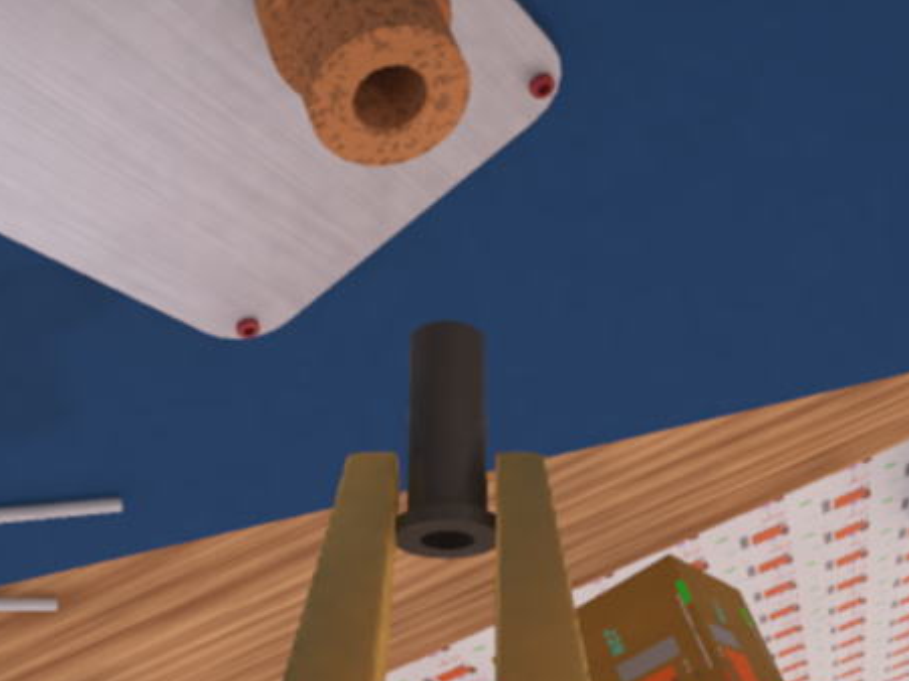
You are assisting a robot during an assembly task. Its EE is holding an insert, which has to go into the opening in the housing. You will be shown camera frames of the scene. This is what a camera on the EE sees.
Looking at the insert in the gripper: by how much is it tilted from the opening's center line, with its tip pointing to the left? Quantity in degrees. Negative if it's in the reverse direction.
-19
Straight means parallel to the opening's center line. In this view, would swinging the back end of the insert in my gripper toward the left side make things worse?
Yes
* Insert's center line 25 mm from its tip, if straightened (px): (511, 502)
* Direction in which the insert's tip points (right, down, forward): [-0.02, -0.92, 0.39]
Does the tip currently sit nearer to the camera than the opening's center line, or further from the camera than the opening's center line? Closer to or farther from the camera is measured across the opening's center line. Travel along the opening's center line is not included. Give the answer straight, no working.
Further
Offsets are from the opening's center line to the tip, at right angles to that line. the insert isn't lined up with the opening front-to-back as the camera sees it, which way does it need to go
forward, toward the camera
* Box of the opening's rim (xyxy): [353, 66, 428, 131]
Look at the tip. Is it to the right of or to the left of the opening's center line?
Left
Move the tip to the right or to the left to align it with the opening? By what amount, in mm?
Right, 5.0 mm
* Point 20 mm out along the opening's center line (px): (436, 207)
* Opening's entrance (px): (391, 100)
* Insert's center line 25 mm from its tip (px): (447, 523)
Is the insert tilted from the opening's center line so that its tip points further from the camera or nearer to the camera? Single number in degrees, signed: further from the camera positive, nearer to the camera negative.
-3
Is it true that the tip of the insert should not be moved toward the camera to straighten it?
Yes
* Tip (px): (447, 340)
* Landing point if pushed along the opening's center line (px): (385, 185)
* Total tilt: 19°
